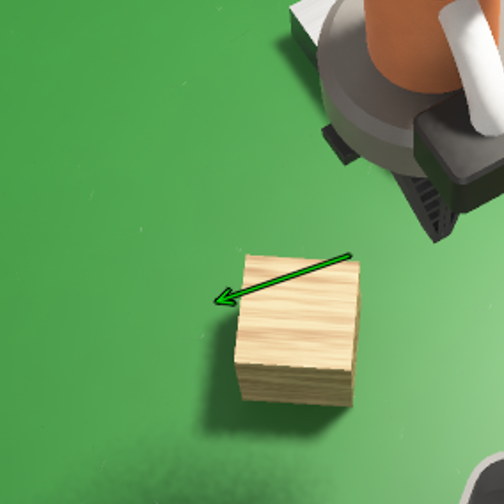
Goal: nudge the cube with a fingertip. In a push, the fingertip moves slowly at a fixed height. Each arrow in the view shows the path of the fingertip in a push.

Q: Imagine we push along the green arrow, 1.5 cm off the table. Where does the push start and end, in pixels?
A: From (349, 255) to (217, 301)

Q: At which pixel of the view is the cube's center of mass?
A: (300, 332)

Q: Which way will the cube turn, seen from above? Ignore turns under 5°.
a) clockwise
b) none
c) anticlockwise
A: c
